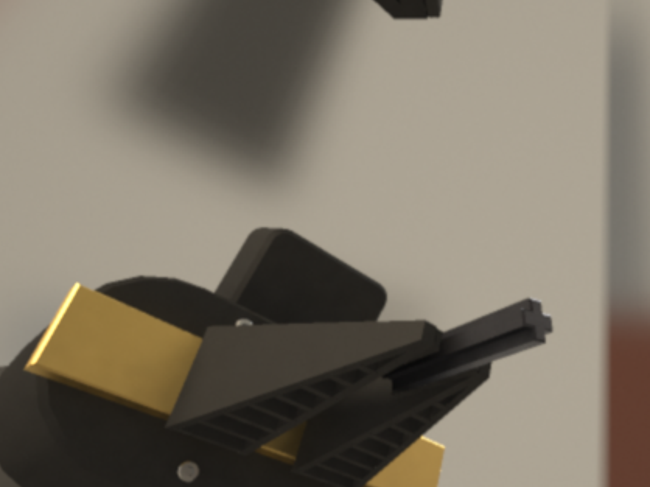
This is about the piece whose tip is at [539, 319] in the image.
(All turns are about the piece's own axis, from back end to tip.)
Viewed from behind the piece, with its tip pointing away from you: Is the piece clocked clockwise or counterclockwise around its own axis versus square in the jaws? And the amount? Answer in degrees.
19 deg clockwise
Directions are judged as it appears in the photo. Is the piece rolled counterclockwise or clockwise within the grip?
counterclockwise
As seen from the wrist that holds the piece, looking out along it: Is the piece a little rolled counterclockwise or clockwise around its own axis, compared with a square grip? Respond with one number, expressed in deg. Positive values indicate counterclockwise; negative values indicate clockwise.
-19
